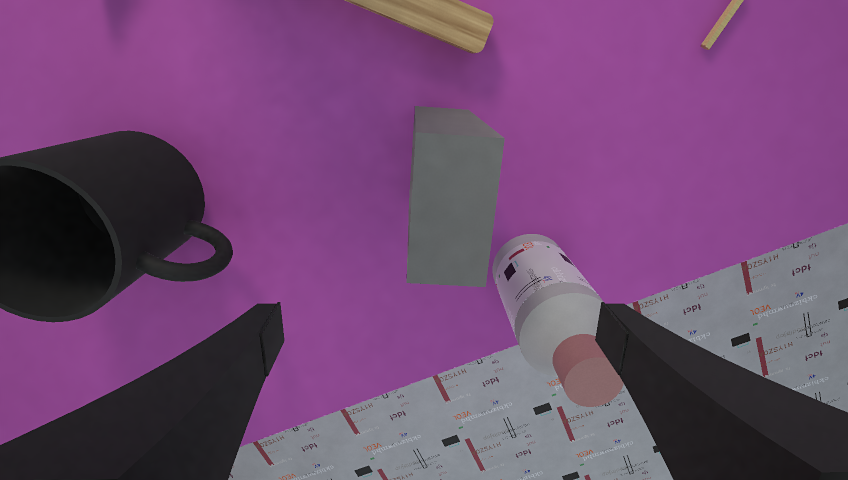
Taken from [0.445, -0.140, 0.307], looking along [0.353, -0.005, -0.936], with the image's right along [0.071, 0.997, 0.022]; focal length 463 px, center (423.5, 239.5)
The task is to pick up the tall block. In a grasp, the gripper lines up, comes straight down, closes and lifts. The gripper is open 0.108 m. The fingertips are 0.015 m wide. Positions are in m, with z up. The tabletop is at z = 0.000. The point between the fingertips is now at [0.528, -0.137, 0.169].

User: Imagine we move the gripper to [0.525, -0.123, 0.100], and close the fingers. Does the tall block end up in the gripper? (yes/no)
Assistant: yes
